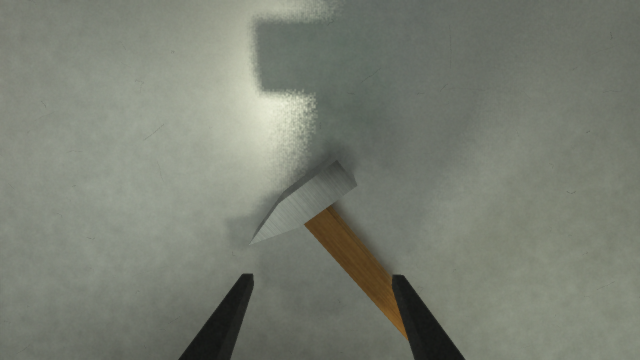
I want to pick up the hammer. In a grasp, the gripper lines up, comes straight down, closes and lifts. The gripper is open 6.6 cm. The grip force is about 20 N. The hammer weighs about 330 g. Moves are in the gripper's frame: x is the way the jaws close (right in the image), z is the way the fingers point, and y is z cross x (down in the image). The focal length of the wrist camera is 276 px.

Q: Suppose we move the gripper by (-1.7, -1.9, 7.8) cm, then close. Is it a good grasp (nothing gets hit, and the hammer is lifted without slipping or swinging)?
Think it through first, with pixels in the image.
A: Open fingertips: (254, 185) and (345, 186)
Their height above the table: 1.1 cm
Way in: a finger hits the hammer at (347, 188).
Answer: No
